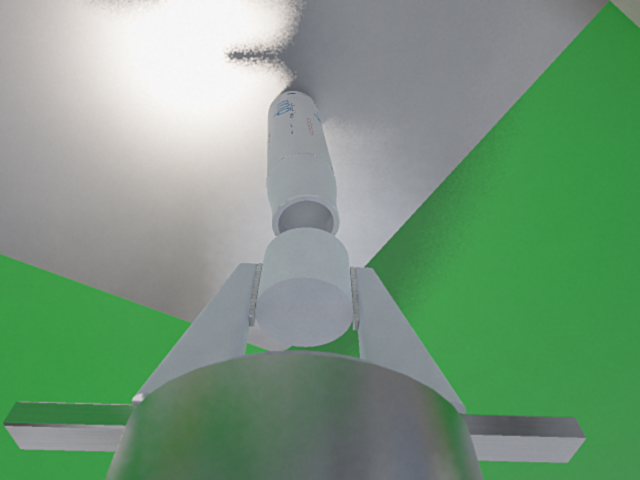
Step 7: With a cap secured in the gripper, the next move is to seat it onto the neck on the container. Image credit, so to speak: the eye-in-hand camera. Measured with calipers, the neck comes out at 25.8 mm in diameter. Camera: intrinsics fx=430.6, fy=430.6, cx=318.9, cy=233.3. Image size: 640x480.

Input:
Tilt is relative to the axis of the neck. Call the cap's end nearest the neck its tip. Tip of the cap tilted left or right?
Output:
Right

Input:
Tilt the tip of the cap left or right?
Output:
Left

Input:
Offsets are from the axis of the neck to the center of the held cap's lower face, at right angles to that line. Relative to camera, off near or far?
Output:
Far

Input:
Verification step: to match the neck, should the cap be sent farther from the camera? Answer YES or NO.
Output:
NO
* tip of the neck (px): (306, 224)
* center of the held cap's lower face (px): (306, 261)
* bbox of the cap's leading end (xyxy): [263, 227, 348, 292]
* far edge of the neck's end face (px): (309, 250)
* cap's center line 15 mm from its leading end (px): (305, 291)
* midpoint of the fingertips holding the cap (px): (306, 269)
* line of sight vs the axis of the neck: 35°
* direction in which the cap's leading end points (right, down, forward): [0.00, -0.59, 0.81]
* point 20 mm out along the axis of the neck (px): (310, 257)
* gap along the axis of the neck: 16 mm
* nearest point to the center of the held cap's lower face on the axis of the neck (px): (309, 250)
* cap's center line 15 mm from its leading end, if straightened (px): (309, 290)
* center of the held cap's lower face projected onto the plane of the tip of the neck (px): (303, 235)
